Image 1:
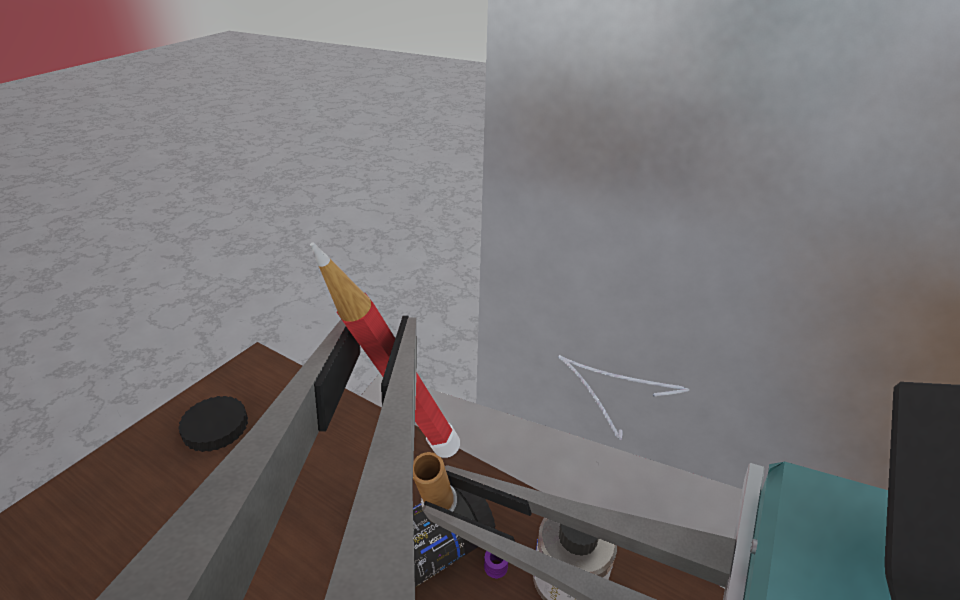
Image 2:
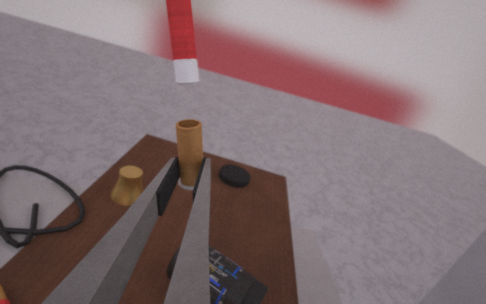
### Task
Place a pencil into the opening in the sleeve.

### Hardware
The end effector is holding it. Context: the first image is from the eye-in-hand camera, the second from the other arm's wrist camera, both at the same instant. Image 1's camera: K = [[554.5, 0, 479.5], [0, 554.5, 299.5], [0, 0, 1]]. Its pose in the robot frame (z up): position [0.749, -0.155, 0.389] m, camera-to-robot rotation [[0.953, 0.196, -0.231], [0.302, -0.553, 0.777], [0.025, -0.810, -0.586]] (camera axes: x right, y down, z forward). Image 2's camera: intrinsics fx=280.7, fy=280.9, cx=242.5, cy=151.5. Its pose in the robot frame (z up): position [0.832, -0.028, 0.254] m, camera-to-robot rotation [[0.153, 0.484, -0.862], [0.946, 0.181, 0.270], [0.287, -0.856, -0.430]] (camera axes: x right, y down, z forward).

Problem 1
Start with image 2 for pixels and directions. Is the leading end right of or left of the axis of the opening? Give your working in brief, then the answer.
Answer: Leading end at (187, 83), opening at (188, 123)
Gap along the axis ≈ 24.9 mm
Pushed straight in, it lands at (191, 132)
Its miss has a component of 1.8 px right
Scale that way ≈ 1.91 px/mm
Offset = 1.8 / 1.91 = 0.9 mm
=> Right
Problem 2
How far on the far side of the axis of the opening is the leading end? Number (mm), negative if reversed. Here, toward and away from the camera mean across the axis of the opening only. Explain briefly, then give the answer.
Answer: Image 2: leading end at (187, 83), opening at (188, 123)
Image 1: leading end at (447, 445), opening at (427, 467)
Let g be the gap along the axis, d the offset away from image 2's camera, and s the offset to the right in image 2
s ≈ 1.0 mm
In image 2 it looks 18.7 mm out along the axis: 0.93 g + 0.37 d = 18.7
In image 1 it looks 10.0 mm across the axis (right is positive): -0.79 d + 0.61 s = 10.0
Solving: g = 24.8 mm, d = -11.9 mm
=> -11.9
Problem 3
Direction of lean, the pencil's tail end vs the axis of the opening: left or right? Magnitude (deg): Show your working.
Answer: Leading end at (187, 83)
30 mm back along its center line: (179, 13)
If it were straight, that would be at (183, 13)
The difference has a component of 3.4 px left
At about 2.37 px/mm, that's 3.4 / 2.37 = 1.4 mm
Its tail end leans asin(1.4 / 30) = 3° that way, so its leading end points right
=> 3° left
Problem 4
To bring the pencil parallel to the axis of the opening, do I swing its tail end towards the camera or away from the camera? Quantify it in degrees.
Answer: 9° towards
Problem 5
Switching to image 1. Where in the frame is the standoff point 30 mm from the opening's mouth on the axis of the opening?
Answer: (415, 435)
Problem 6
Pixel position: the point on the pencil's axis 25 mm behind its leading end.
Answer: (427, 415)
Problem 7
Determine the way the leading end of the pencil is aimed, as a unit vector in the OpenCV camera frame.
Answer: [0.24, 0.62, 0.75]
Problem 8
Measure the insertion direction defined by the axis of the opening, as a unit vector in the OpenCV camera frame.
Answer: [0.08, 0.64, 0.76]
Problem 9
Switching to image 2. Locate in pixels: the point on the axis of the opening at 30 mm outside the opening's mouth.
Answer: (184, 67)
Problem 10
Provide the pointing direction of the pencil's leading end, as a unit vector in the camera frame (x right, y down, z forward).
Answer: [0.05, 0.94, 0.33]
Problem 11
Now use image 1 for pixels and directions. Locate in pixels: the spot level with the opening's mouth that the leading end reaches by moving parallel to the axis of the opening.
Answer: (454, 471)
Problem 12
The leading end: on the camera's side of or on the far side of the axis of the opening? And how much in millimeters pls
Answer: 6.0 mm to the camera's side
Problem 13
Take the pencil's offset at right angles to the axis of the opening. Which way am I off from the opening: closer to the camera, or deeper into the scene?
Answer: Closer to the camera.
